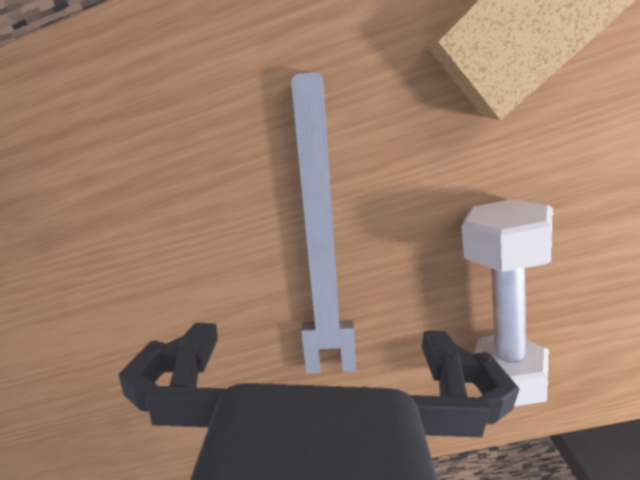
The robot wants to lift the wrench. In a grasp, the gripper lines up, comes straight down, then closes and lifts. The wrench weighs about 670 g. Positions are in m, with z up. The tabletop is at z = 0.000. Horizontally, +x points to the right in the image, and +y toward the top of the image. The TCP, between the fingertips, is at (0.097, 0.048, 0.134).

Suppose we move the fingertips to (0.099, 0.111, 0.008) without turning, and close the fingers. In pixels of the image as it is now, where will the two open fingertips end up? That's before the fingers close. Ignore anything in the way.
(257, 161) and (393, 165)

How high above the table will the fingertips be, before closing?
0.008 m

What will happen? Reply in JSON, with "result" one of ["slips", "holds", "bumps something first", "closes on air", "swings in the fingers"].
{"result": "swings in the fingers"}

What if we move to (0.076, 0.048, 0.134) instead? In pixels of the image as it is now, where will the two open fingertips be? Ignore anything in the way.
(175, 331) and (379, 338)

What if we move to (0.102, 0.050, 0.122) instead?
(232, 314) and (426, 320)

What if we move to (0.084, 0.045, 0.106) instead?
(210, 305) and (388, 312)

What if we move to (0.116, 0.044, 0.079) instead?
(270, 284) and (430, 289)

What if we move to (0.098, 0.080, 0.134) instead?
(211, 277) and (431, 284)

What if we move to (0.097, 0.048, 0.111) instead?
(228, 306) and (412, 312)

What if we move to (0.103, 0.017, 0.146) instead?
(228, 395) and (431, 402)
